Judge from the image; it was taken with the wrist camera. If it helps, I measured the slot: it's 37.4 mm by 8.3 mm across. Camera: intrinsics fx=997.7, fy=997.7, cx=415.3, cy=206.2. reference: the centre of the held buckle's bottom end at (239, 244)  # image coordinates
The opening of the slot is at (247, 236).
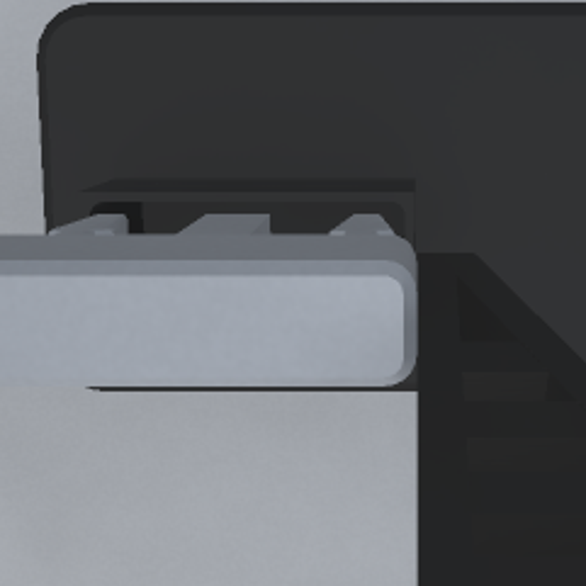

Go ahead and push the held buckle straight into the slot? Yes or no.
Yes. It's lined up and straight, so slide it straight in.
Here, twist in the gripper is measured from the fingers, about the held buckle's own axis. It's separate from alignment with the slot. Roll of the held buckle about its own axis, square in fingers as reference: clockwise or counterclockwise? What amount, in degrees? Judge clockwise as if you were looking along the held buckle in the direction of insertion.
0°
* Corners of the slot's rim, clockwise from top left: (89, 201), (404, 201), (404, 270), (92, 270)
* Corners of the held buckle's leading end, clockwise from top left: (95, 213), (382, 213), (382, 274), (97, 274)
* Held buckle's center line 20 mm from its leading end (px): (202, 280)
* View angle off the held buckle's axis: 14°
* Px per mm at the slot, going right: 8.4
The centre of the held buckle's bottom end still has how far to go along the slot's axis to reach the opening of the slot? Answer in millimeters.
Unclear when looking along the axis: about 0 to 13 mm. A side view would settle it.
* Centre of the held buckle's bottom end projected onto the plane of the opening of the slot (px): (247, 236)
